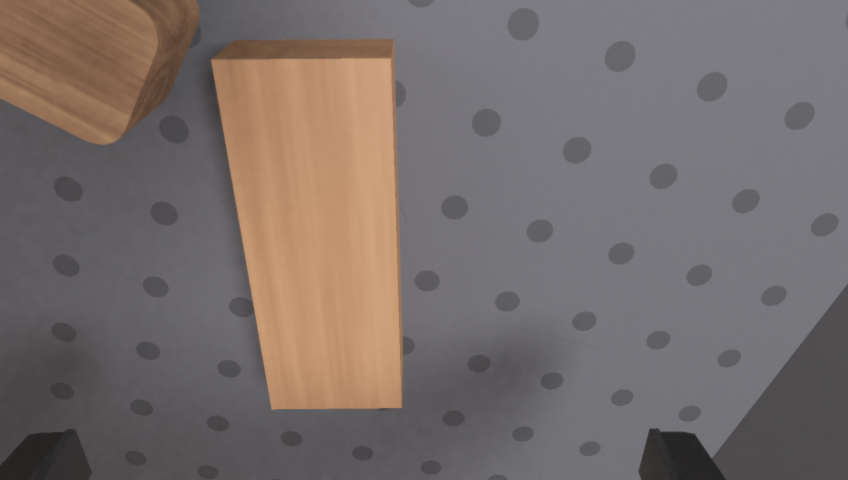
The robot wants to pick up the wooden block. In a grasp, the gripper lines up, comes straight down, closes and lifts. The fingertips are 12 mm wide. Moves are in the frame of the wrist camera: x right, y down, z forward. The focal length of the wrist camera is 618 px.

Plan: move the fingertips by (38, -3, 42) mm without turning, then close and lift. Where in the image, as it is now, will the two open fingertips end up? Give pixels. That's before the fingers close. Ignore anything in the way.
(320, 382) and (731, 382)

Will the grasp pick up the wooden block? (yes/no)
no
